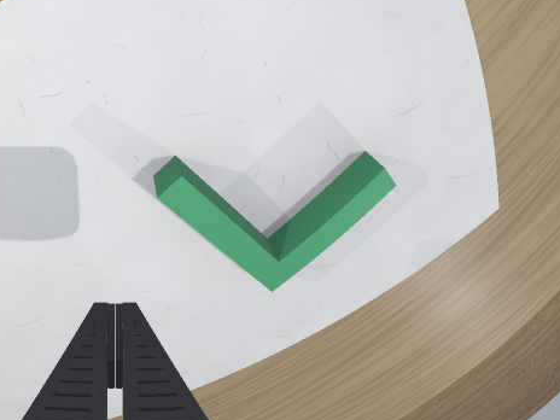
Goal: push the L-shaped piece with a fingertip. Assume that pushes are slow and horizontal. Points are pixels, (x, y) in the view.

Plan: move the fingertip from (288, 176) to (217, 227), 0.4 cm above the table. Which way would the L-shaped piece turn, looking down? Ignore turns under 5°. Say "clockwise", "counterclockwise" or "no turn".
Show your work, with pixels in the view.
In the view, it goes mostly left.
The center of mass is at (275, 222). Projected to the push's height, it's at (272, 215).
The push's line passes above the center of mass.
Pushing left, above the center of mass, turns it counterclockwise.
Answer: counterclockwise
